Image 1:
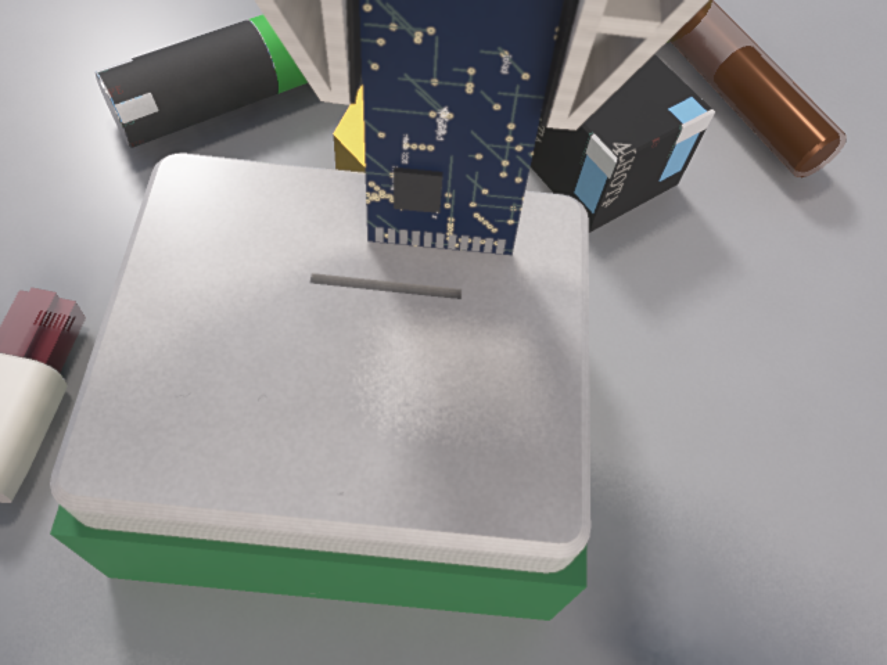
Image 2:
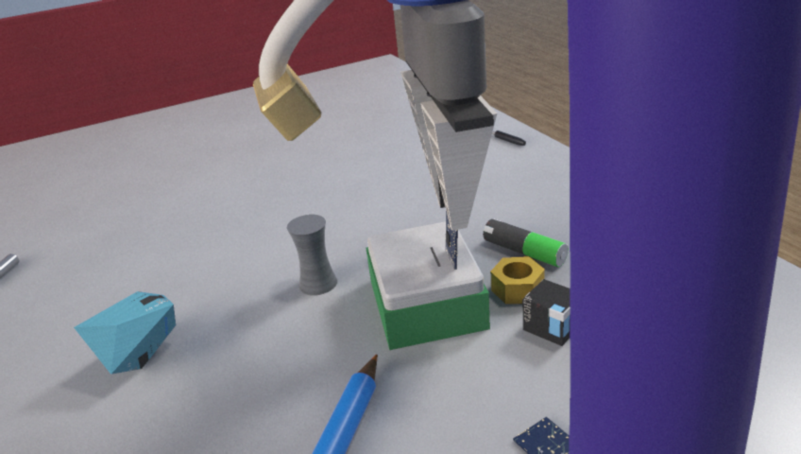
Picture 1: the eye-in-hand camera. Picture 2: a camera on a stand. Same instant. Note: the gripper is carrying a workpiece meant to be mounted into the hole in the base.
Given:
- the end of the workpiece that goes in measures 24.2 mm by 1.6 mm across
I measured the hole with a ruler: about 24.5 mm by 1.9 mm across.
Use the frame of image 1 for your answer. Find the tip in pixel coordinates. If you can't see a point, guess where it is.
x=440, y=245
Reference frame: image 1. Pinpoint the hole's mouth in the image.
x=386, y=286
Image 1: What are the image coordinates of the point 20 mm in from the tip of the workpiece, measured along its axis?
x=447, y=158
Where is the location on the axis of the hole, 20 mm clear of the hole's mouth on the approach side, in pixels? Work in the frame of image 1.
x=387, y=211
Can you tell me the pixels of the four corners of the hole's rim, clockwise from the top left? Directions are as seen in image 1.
x=311, y=273, x=462, y=289, x=461, y=299, x=309, y=283
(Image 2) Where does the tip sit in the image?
x=451, y=260
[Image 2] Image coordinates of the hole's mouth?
x=435, y=256
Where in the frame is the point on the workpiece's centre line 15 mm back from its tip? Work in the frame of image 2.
x=451, y=240
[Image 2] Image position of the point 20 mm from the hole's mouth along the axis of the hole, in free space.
x=433, y=230
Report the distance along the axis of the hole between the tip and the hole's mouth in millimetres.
0 mm
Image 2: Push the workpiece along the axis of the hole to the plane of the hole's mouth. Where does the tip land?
x=451, y=260
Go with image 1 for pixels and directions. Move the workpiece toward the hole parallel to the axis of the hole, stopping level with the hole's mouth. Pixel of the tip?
x=440, y=247
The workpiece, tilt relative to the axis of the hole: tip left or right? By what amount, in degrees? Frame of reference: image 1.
1° right
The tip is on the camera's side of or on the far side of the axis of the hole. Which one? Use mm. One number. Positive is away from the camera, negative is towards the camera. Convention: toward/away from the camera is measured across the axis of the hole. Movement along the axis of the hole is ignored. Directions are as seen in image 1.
8
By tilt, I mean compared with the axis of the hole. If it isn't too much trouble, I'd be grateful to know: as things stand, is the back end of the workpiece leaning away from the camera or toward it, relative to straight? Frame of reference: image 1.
Away
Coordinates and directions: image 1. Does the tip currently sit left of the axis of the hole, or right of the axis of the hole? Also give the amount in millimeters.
8 mm right
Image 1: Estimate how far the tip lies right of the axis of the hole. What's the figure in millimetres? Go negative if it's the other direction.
8
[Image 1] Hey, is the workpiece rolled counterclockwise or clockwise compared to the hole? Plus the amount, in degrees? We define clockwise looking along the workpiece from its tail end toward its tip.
0°
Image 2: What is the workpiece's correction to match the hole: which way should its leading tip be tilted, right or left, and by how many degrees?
Right, 5 degrees
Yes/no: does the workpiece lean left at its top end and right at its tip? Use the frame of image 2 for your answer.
no
